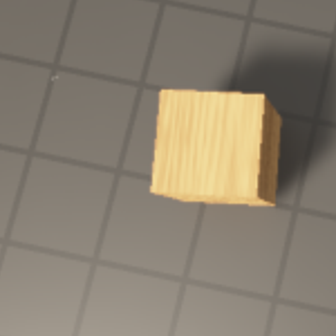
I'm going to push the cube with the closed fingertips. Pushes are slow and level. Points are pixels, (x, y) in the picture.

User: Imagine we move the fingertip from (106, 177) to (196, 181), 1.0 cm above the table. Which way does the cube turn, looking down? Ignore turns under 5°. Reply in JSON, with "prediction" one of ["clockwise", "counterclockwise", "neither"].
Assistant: {"prediction": "counterclockwise"}
